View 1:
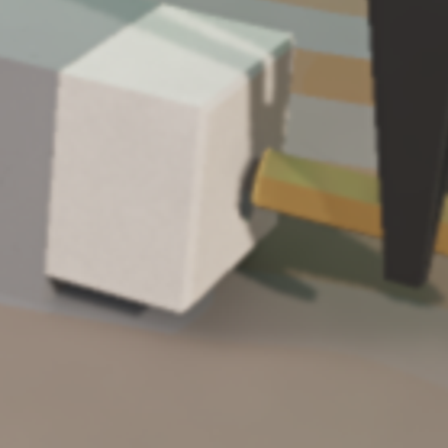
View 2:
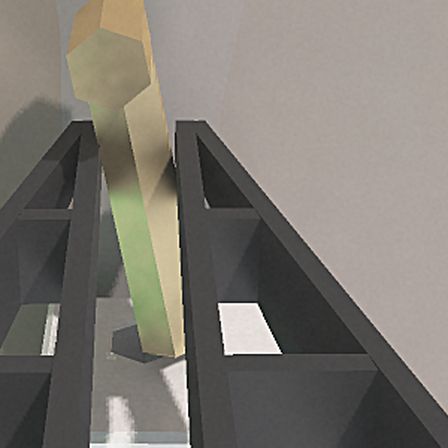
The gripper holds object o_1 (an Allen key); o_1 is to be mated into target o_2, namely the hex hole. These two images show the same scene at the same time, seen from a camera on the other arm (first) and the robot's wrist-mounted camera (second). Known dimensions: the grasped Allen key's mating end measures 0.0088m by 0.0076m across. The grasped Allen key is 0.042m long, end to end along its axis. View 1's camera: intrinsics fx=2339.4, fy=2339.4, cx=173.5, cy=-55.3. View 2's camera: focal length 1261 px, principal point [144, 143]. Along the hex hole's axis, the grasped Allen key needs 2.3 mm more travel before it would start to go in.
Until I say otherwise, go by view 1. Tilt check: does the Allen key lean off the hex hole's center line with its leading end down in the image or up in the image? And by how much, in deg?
0°

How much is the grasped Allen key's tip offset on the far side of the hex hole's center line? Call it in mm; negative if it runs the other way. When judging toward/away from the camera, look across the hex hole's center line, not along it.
-5.0

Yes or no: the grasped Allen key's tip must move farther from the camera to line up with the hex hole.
yes

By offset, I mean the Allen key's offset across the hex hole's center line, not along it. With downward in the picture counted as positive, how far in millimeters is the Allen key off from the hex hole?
-1.9 mm

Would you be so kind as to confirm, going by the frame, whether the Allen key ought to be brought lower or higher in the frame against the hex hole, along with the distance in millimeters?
Lower, 1.9 mm

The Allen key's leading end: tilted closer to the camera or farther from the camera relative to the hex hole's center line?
closer

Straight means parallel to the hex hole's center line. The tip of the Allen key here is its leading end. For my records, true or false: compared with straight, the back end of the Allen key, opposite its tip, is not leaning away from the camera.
False

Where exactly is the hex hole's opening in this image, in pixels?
[251, 189]

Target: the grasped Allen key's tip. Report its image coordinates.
[259, 177]

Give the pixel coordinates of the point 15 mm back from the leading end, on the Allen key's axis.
[368, 205]

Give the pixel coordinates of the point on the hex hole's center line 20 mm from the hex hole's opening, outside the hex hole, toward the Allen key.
[389, 225]

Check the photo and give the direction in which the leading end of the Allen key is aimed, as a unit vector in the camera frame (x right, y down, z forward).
[-0.96, -0.23, 0.17]

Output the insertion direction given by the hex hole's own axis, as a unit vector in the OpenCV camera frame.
[-0.91, -0.20, 0.37]

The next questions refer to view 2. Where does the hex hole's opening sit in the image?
[144, 339]

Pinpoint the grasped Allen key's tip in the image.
[175, 341]

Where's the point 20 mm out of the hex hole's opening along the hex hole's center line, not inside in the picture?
[144, 192]

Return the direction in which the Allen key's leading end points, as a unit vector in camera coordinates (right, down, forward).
[0.19, 0.93, 0.33]

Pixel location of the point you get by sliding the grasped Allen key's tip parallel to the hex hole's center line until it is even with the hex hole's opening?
[175, 358]

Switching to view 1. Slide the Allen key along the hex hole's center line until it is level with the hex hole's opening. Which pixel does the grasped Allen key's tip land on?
[243, 173]

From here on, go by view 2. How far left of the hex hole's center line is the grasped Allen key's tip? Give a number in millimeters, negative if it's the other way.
-3.7

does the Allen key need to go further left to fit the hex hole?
yes
